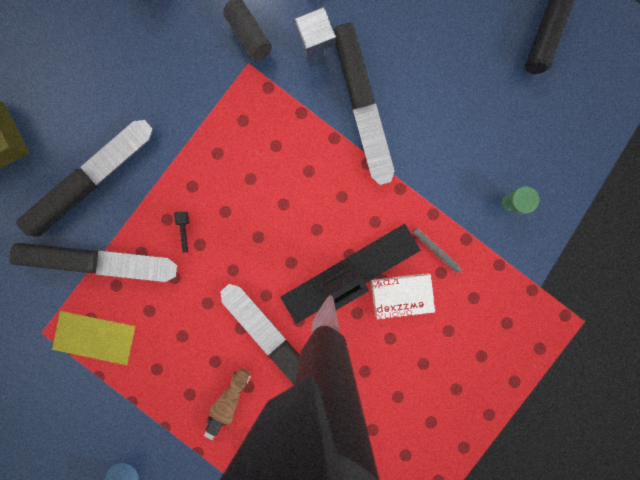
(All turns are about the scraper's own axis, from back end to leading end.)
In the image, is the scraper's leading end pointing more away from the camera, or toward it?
Away
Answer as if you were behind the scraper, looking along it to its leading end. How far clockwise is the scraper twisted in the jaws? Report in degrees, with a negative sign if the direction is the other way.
-27
